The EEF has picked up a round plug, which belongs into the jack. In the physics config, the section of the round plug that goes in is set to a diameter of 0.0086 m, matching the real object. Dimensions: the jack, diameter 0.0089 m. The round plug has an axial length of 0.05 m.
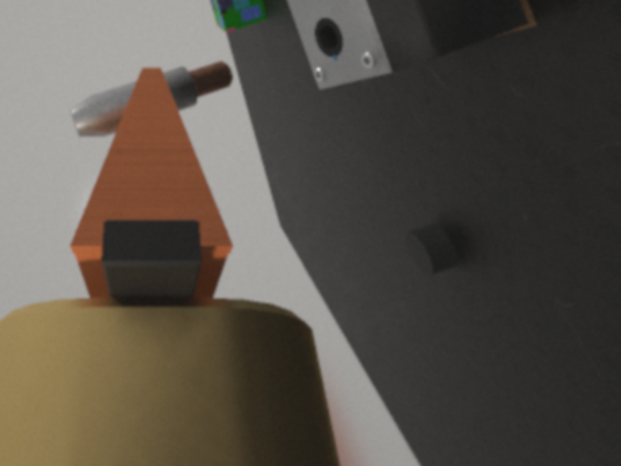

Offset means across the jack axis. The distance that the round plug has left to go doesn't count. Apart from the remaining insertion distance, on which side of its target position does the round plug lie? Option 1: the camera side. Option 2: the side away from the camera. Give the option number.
1
